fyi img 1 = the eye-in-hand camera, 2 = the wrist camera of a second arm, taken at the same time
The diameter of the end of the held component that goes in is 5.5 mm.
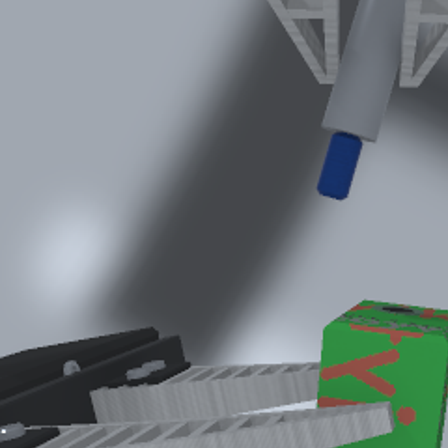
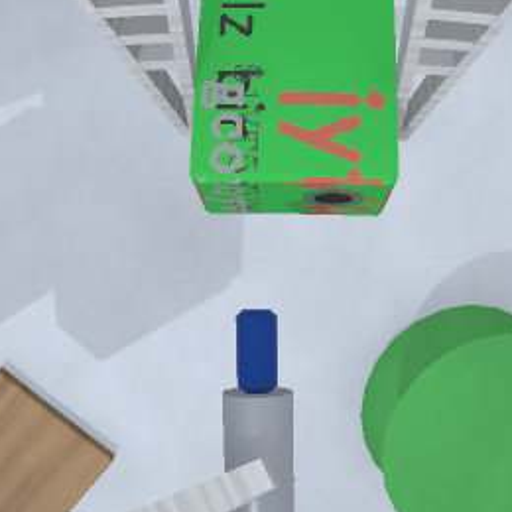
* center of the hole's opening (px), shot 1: (398, 310)
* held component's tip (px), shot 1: (330, 197)
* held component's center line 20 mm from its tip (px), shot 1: (363, 83)
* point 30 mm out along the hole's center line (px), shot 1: (415, 145)
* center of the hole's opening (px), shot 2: (333, 198)
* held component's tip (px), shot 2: (256, 309)
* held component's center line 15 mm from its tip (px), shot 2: (258, 420)
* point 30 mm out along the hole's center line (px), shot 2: (331, 394)
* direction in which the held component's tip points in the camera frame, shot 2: [-0.01, -0.99, -0.16]
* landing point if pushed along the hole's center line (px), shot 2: (259, 172)
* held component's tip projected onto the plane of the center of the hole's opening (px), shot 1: (319, 309)
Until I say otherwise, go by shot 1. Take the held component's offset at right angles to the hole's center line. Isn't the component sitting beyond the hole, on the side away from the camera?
No
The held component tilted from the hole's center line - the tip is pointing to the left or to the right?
left
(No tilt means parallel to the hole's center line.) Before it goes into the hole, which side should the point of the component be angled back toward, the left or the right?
It should be angled back toward the right.
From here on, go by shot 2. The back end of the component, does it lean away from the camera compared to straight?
Yes
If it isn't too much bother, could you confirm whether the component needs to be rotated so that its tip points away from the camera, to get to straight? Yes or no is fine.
Yes
